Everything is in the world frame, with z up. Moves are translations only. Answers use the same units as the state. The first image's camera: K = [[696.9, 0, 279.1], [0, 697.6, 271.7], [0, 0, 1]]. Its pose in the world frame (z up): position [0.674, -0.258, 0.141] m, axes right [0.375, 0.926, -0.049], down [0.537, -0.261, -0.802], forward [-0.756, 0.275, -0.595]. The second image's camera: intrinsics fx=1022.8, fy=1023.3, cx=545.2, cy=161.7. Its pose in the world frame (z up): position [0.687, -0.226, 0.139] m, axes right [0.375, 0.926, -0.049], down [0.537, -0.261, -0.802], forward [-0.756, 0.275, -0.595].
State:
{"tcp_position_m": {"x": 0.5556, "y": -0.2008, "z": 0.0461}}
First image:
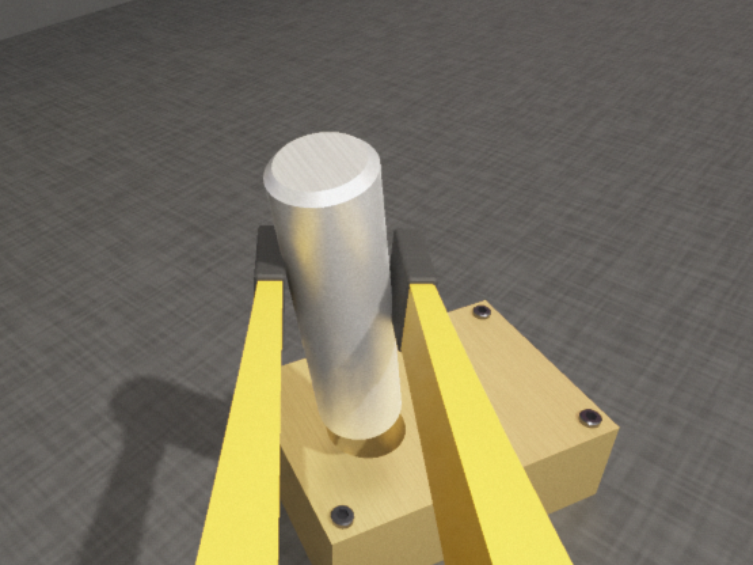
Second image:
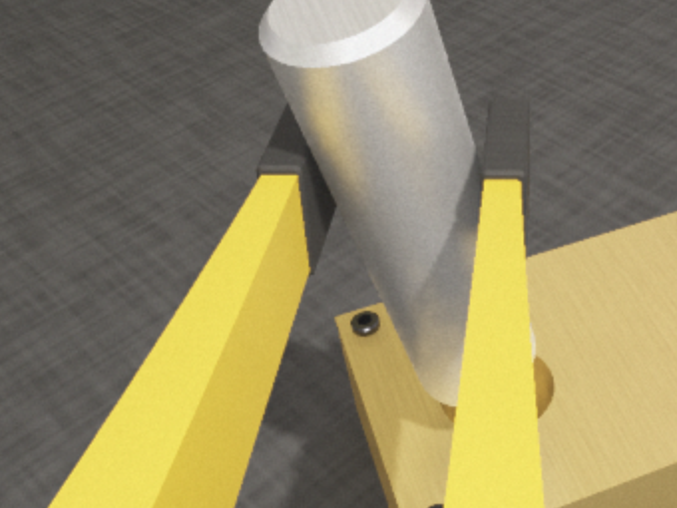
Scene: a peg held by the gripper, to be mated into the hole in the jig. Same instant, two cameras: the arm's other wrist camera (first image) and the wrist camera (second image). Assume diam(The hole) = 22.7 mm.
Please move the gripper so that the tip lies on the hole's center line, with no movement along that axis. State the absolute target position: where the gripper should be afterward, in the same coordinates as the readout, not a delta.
{"x": 0.5526, "y": -0.1971, "z": 0.0461}

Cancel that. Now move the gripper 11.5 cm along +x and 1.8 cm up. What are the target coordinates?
{"x": 0.6706, "y": -0.2008, "z": 0.0641}
